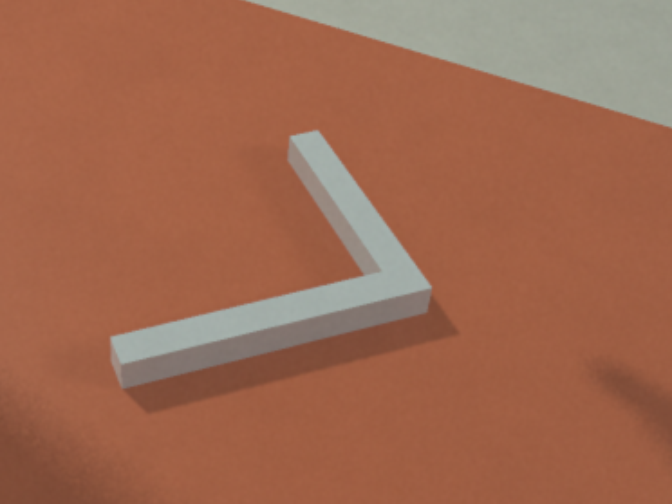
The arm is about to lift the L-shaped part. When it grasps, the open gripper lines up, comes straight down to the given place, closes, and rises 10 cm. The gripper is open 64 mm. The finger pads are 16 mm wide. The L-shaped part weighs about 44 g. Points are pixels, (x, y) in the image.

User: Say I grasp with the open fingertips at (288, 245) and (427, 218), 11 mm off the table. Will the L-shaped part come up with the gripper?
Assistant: Yes
